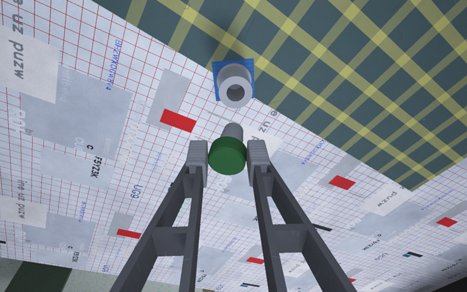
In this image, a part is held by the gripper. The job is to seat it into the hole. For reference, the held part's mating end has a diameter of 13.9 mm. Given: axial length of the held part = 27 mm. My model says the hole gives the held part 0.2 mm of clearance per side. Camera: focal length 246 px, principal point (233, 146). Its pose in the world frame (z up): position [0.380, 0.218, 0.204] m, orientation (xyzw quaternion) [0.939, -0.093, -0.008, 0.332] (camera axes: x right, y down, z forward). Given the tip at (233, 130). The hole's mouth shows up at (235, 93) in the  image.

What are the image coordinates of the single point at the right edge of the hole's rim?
(244, 92)

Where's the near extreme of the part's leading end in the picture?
(232, 122)

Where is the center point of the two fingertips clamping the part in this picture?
(227, 151)

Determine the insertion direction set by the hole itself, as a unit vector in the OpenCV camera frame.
[-0.04, -0.56, 0.83]

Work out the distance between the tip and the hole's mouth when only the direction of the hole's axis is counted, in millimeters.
57.7 mm

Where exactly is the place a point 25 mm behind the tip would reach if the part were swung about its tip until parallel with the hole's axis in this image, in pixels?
(235, 156)

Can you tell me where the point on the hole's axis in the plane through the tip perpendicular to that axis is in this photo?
(240, 130)

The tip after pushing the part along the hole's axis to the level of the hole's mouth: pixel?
(230, 93)

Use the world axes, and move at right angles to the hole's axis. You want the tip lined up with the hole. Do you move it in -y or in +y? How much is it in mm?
-y, 0.7 mm

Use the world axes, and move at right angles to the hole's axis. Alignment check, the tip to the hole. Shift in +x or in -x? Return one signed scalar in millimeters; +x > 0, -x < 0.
+3.9

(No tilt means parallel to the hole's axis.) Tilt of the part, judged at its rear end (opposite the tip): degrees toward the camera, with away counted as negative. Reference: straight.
-5°

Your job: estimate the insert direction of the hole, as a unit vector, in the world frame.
[-0.01, -0.09, -1.00]

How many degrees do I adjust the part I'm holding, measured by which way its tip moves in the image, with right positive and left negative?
-11°

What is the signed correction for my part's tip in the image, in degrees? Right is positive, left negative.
-11°

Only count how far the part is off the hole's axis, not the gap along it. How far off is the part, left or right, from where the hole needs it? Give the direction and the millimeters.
3.9 mm left

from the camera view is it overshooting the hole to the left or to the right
to the left

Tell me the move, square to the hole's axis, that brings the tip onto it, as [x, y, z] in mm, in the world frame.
[3.9, -0.7, 0.0]
